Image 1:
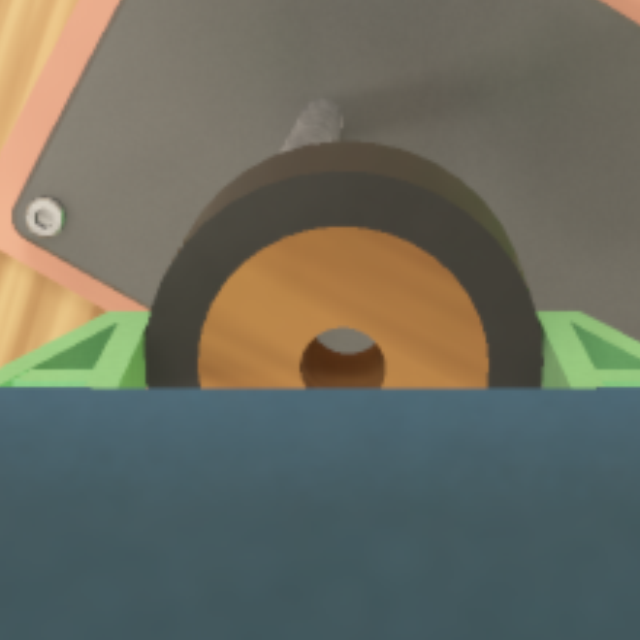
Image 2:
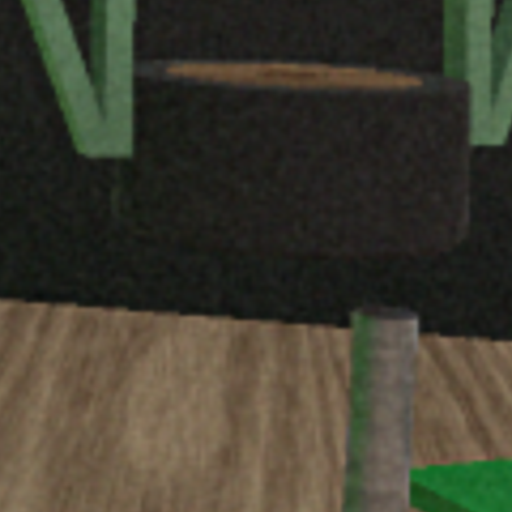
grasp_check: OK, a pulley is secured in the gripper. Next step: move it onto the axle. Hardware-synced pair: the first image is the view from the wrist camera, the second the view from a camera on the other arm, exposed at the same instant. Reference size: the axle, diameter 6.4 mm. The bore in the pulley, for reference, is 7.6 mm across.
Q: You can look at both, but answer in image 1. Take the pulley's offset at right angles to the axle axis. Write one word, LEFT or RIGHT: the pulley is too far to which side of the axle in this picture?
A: RIGHT
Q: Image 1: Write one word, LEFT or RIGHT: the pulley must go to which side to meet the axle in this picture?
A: LEFT
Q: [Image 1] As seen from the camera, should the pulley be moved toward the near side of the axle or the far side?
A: near
